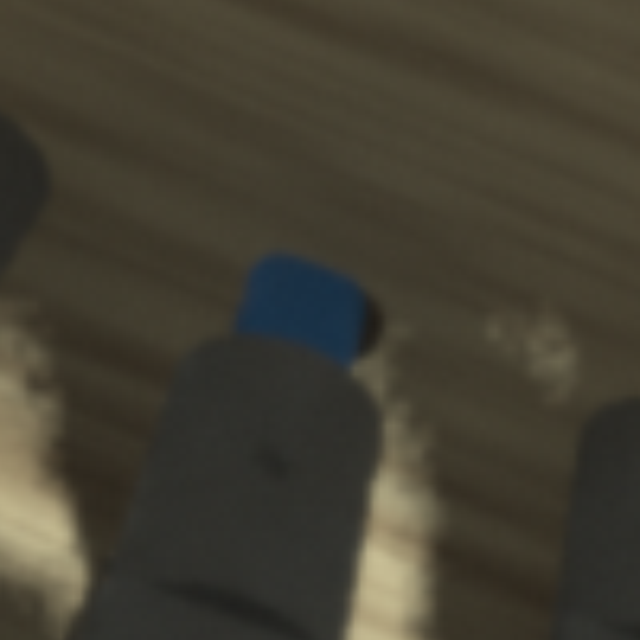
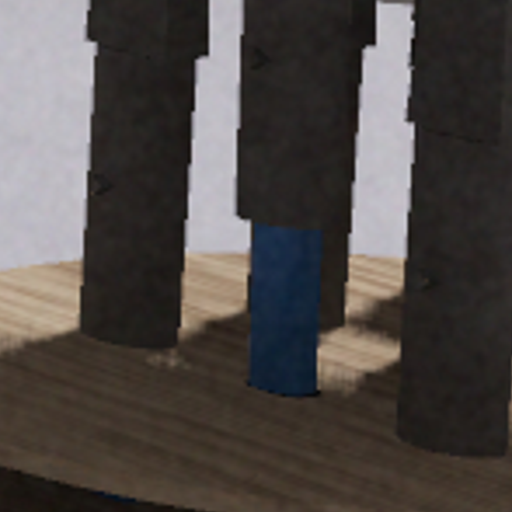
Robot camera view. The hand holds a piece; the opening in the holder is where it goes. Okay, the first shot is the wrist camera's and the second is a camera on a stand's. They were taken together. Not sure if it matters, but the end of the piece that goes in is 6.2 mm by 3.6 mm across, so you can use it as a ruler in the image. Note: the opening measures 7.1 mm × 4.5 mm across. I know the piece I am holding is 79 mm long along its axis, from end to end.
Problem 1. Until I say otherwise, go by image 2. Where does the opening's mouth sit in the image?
(283, 387)

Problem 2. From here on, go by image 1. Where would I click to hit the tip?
(306, 293)

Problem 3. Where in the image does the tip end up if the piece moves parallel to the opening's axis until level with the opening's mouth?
(307, 291)

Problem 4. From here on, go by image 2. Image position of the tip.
(281, 387)

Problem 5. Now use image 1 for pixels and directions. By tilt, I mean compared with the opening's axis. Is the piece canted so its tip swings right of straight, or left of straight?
Left

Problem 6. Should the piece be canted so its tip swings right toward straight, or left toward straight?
Right

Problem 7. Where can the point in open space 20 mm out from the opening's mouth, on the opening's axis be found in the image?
(256, 482)

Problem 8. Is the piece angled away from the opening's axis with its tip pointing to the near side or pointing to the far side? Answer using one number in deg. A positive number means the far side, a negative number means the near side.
0

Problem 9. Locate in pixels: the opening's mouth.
(316, 313)

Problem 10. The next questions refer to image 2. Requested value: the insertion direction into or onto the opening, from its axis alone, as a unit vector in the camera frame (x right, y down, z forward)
[-0.07, 0.98, 0.16]

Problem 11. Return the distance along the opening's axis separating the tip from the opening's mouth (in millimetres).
0.3

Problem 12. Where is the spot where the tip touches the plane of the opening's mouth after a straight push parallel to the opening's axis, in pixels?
(281, 391)

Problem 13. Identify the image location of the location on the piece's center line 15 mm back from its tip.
(289, 203)

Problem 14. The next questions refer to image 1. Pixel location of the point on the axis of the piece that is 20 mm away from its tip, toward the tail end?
(263, 467)

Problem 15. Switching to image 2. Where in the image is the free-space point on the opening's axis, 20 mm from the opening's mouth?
(300, 143)

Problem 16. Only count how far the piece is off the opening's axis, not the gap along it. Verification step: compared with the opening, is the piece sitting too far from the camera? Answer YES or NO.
NO

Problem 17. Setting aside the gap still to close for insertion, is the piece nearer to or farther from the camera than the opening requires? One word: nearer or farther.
nearer

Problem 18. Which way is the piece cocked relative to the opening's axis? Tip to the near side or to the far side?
Near side
